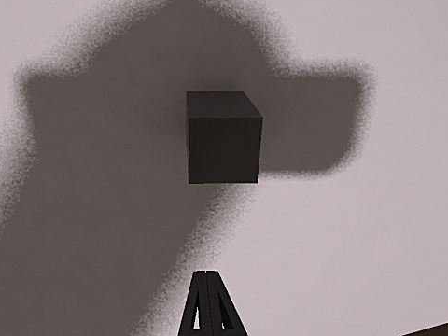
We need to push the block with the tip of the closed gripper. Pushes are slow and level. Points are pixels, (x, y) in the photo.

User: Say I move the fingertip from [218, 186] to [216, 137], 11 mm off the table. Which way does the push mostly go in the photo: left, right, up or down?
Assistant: up

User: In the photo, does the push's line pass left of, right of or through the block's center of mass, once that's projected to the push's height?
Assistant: Through it

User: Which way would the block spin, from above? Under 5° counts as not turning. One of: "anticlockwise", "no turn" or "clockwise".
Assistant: no turn
